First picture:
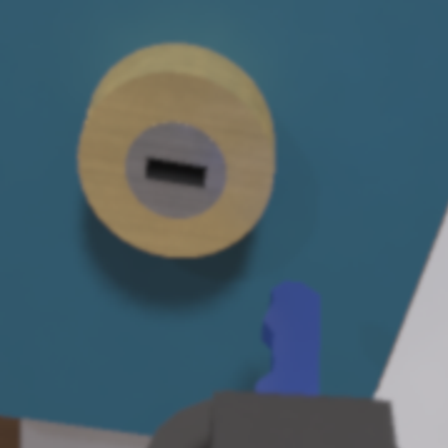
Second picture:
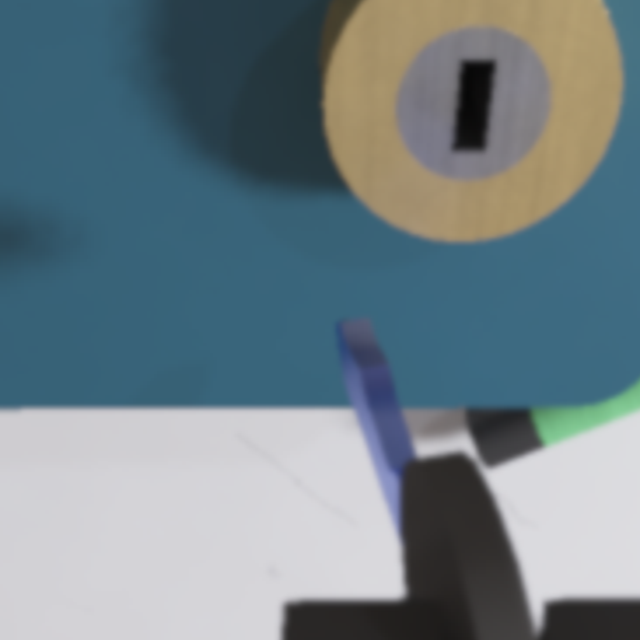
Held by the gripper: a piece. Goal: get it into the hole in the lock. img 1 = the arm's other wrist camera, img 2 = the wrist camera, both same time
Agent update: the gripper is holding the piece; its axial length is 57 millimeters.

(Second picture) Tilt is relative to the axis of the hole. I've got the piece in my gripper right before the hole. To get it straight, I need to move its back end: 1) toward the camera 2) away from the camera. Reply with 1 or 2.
2
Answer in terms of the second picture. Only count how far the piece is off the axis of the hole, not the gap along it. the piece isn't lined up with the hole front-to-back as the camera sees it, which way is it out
back, away from the camera
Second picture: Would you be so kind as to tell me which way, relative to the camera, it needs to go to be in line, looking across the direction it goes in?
Toward the camera
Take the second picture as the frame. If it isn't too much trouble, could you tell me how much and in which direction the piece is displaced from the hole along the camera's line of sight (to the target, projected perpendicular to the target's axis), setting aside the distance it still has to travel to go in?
16 mm away from the camera
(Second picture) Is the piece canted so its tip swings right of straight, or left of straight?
Left
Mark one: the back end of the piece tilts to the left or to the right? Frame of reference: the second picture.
right
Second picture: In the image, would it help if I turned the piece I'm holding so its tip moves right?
Yes
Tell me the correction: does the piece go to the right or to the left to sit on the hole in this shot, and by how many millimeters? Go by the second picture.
To the right, 14 millimeters
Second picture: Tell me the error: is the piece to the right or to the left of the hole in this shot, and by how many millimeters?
To the left, 14 millimeters
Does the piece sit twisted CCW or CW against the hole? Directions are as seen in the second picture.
It sits twisted 5° CCW.
